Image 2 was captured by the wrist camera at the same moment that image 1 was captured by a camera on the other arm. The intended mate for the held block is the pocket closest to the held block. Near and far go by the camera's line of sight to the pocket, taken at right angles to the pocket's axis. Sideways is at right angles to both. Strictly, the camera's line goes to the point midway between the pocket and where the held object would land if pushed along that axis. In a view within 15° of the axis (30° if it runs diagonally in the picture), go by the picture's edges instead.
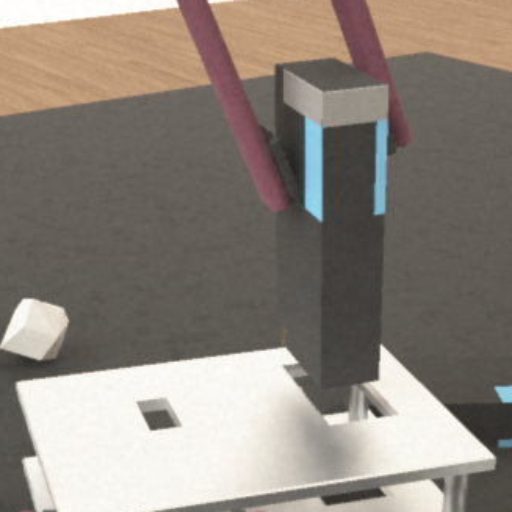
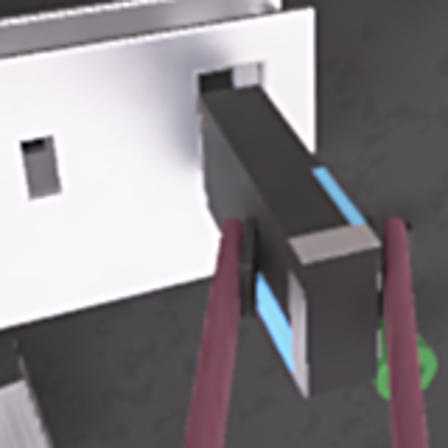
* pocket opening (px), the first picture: [337, 389]
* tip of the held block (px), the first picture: [326, 359]
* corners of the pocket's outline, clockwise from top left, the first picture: [286, 366], [343, 359], [393, 413], [331, 422]
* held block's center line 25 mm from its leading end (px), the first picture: [327, 258]
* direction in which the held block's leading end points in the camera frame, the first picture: [0.05, 0.89, 0.45]
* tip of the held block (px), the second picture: [232, 146]
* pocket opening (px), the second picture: [234, 128]
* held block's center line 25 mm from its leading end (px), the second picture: [267, 203]
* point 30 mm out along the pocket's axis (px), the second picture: [280, 192]
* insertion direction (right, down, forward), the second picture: [-0.40, -0.42, 0.81]
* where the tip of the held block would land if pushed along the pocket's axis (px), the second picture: [221, 130]
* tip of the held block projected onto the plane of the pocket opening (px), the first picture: [325, 390]

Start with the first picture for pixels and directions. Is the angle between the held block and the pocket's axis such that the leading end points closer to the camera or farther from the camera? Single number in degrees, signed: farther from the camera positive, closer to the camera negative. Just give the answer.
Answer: 1

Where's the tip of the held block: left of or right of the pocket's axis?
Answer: left

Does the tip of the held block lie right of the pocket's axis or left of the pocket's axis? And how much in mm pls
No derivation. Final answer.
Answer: 2.9 mm left

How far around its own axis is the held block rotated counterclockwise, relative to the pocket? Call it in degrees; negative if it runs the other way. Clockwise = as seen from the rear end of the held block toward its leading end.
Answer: 0

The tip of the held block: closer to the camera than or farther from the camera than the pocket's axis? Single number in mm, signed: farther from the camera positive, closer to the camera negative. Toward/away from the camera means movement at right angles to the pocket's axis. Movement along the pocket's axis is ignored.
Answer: -1.0

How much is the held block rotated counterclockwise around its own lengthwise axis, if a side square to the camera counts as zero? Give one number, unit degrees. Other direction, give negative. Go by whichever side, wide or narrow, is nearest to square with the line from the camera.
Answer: 21

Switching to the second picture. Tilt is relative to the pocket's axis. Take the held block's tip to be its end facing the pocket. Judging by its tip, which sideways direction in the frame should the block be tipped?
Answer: Left

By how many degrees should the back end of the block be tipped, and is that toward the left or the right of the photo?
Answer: 2°, toward the right.
